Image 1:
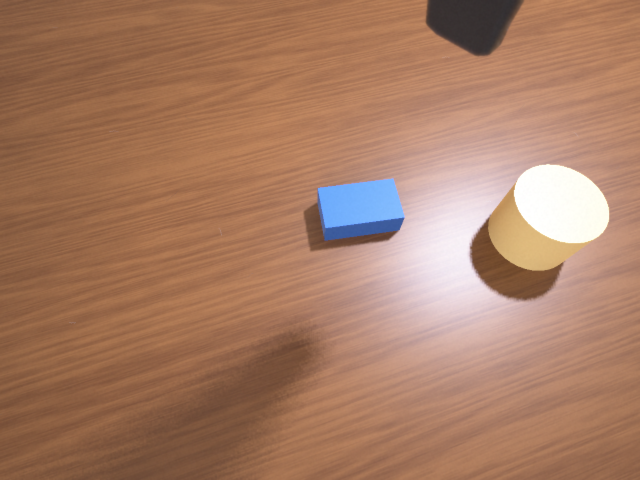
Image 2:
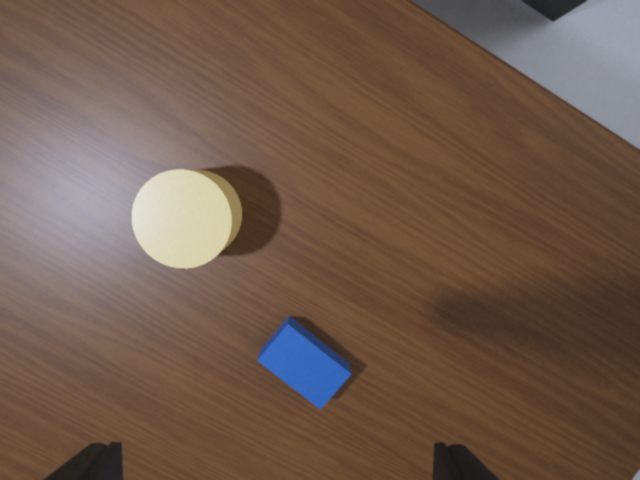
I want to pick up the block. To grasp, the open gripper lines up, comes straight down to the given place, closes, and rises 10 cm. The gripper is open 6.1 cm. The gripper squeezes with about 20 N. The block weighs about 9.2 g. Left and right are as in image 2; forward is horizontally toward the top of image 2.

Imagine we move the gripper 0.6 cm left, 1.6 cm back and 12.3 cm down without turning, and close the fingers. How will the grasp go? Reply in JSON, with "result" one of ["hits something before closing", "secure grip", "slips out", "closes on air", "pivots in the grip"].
{"result": "slips out"}

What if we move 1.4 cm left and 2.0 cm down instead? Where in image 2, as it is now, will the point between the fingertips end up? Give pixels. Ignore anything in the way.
[227, 417]

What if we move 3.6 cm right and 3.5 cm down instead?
[419, 387]

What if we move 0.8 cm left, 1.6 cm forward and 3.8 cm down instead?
[259, 328]
